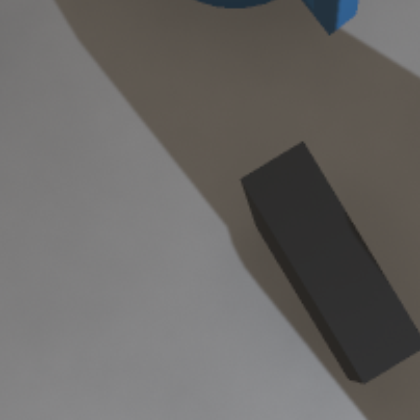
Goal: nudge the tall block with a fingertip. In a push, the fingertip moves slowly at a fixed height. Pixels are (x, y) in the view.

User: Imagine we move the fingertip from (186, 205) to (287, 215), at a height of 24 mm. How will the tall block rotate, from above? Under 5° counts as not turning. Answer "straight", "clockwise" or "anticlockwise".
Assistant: clockwise
